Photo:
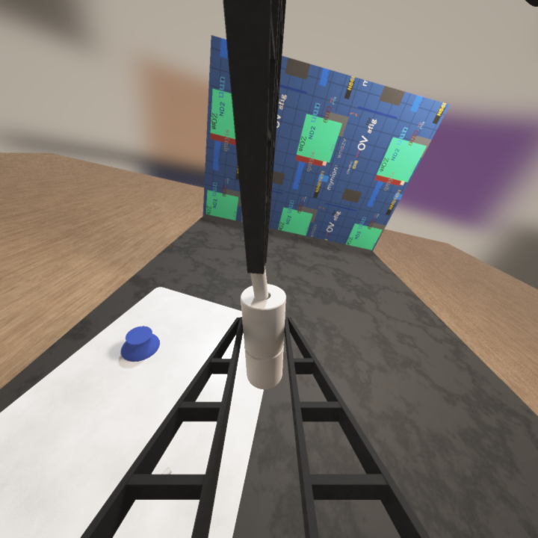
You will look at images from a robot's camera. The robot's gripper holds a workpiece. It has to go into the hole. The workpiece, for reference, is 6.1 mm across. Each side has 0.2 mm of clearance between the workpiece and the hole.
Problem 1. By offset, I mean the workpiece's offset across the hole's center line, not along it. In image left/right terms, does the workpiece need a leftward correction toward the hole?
No
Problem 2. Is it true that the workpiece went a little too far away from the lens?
No
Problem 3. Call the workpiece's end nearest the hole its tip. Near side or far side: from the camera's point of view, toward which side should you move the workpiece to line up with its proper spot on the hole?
Far side
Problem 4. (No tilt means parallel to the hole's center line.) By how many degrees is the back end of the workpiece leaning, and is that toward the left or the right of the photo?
5.1°, toward the left.
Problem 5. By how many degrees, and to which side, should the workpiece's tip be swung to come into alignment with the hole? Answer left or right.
5.1 degrees, left
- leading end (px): x=261, y=296
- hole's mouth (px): x=263, y=295
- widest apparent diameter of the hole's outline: 15 px
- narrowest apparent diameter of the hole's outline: 8 px
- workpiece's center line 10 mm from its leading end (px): x=258, y=277
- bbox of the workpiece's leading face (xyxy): [254, 291, 268, 300]
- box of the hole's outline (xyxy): [256, 291, 270, 299]
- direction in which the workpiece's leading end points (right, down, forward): [0.09, 0.85, 0.53]
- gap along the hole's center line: 1 mm
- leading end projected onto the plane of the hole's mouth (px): x=261, y=297
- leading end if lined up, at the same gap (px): x=263, y=294
